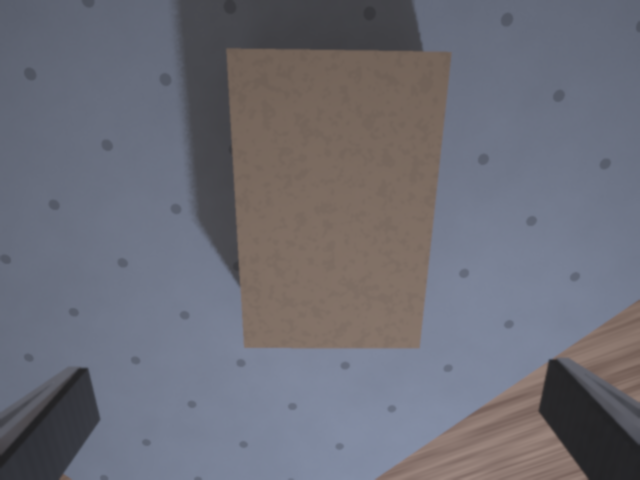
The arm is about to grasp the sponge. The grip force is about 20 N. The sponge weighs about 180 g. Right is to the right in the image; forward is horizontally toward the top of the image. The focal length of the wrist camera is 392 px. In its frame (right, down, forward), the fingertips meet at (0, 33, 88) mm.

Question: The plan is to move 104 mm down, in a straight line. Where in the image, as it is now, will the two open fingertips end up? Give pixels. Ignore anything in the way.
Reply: (211, 242) and (422, 238)

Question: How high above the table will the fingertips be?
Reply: -13 mm

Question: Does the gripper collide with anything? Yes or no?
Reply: Yes

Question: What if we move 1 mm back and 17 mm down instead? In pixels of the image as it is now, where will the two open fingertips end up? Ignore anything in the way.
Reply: (130, 354) and (506, 347)

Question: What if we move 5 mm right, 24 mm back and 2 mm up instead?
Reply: (131, 479) and (548, 471)

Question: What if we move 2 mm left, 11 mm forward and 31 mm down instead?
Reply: (137, 285) and (482, 280)

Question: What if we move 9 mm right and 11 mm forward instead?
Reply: (127, 352) and (591, 344)

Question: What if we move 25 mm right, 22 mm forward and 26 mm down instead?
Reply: (224, 259) and (595, 253)

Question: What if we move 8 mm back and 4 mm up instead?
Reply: (92, 438) and (545, 429)

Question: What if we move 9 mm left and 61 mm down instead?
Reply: (158, 280) and (429, 275)
